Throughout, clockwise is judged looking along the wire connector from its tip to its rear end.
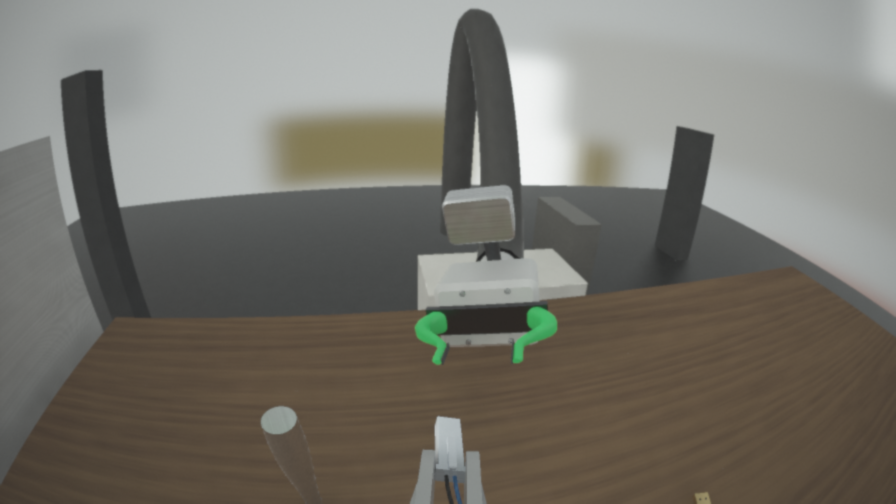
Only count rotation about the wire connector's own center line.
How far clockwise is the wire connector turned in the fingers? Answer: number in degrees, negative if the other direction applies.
-10
